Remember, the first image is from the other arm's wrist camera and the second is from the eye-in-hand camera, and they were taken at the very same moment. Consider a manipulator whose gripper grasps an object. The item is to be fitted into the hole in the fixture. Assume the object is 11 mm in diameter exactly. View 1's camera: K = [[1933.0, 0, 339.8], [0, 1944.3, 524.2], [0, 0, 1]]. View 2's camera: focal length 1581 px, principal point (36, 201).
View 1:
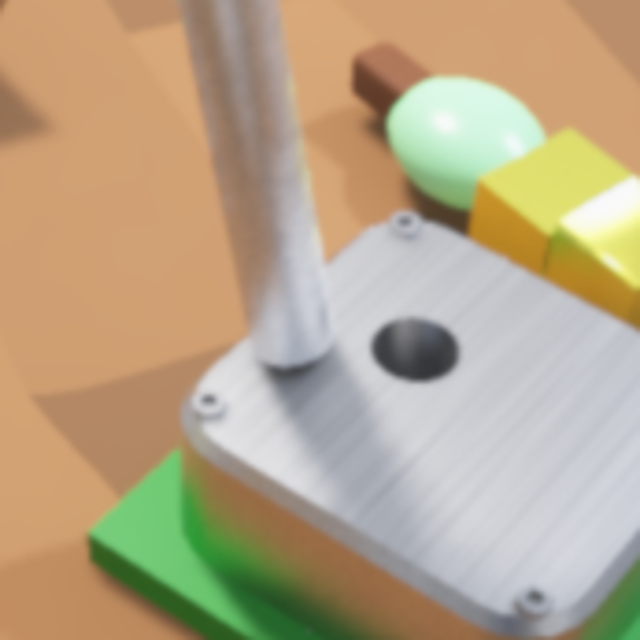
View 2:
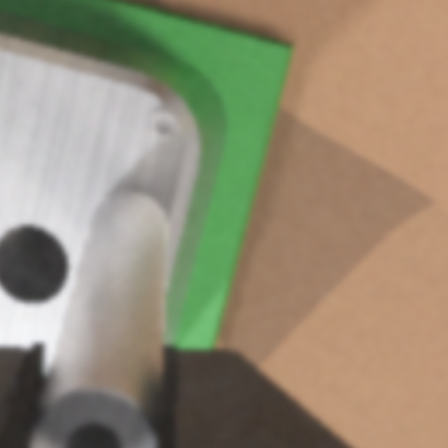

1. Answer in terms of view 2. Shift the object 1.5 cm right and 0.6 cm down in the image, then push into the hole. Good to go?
Not yet. That move goes the wrong way. Tilt the object's rear end 12 degrees left, pivoting on its leading end. Move the object 1.5 cm left and 0.6 cm down in the image. Then push it straight in.

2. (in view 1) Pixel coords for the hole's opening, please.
(415, 349)

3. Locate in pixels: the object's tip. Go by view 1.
(292, 336)

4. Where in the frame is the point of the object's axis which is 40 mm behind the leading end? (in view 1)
(240, 67)

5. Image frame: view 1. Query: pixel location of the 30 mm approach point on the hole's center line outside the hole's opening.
(441, 167)

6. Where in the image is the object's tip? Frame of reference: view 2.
(128, 230)

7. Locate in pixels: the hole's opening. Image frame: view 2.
(29, 264)

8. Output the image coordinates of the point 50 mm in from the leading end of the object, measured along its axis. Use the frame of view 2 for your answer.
(112, 330)

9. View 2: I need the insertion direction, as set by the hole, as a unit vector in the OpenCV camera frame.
[0.30, -0.20, 0.94]

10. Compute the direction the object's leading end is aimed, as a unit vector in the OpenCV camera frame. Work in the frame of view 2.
[0.09, -0.19, 0.98]

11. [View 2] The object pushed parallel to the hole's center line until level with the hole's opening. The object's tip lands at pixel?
(130, 228)

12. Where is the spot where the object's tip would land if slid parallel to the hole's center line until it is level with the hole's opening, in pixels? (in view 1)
(291, 343)

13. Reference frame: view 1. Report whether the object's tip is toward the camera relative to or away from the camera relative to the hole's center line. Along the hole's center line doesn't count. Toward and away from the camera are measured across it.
toward

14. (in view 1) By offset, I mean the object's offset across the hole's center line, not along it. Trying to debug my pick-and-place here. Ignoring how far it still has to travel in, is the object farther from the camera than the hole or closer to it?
Closer
